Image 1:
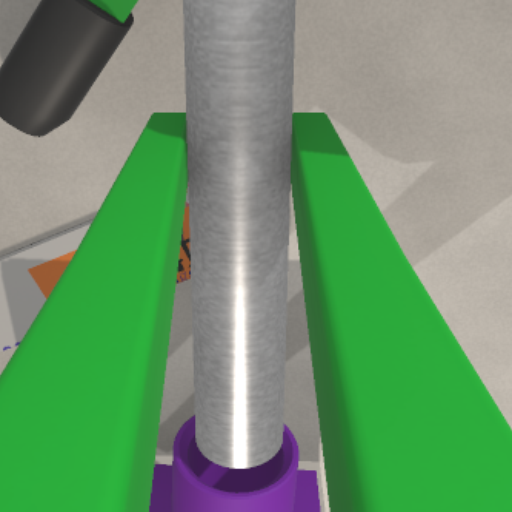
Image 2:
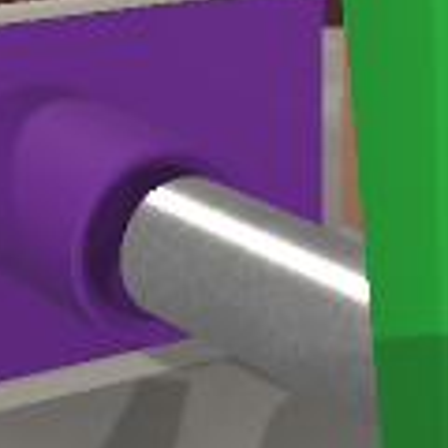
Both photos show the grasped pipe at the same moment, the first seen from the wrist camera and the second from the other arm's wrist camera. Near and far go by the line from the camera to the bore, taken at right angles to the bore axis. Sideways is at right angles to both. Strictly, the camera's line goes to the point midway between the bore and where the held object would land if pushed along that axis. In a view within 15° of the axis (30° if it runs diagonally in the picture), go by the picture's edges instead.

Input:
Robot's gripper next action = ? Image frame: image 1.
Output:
Tilt the grasped pipe's tail end 3.0 degrees right, pivoting on its tip. Shift the grasped pipe 1.3 mm away from the camera. Then push it straight in.

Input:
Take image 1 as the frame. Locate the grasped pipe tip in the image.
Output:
(239, 434)

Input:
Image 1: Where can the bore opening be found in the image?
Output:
(236, 447)

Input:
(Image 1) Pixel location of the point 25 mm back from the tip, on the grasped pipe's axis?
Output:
(239, 334)

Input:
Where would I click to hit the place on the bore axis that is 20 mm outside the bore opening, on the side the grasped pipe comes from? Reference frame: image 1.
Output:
(241, 370)

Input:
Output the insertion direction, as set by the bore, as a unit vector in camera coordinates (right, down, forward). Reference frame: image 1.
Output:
[-0.05, 0.91, 0.41]

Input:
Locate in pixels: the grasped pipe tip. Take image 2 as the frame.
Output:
(183, 248)

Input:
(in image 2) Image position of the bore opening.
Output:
(166, 247)

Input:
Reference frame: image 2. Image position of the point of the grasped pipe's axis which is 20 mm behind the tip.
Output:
(280, 293)

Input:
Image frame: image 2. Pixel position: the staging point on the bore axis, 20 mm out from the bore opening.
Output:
(254, 293)

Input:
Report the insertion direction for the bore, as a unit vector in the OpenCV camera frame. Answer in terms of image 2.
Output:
[-0.61, -0.30, 0.73]

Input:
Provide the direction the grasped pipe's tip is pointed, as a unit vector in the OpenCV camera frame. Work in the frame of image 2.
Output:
[-0.65, -0.29, 0.70]

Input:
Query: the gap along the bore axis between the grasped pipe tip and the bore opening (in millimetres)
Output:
4.7 mm

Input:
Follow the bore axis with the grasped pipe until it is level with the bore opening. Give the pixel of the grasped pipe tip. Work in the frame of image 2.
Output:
(163, 237)

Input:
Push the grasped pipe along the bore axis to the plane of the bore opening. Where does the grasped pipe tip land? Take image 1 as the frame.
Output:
(238, 452)
